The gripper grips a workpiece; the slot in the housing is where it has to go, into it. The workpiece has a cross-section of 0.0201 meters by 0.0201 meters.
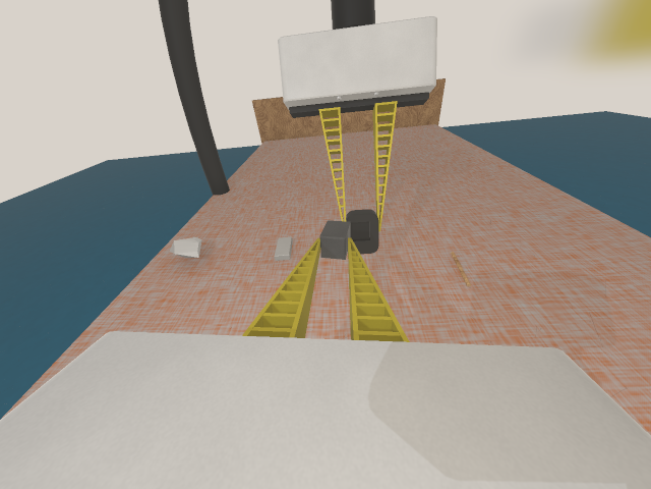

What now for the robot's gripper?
Tilt the workpiece's tail end 9 degrees to the right and 6 degrees toward the viewer, pivoting on its tip. Roll it 4 degrees anticlockwise, as seen from its tail end. Move the workpiece 20.0 mm to the right and 16.1 mm away from the viewer. Then guide it straight in.
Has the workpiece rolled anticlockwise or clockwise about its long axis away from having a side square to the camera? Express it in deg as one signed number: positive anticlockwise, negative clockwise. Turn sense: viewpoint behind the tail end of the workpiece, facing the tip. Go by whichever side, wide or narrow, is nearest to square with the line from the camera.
+18
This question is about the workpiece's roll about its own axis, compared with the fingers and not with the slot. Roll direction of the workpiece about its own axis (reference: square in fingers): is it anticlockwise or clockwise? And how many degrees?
Anticlockwise, 1 degree
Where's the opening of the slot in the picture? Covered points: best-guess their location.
x=360, y=231
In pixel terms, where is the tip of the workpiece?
x=339, y=230
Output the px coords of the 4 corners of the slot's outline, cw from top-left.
x=349, y=222, x=370, y=221, x=370, y=240, x=350, y=241
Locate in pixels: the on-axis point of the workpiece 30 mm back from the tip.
x=332, y=248
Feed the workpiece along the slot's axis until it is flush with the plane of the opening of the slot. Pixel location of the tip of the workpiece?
x=339, y=218
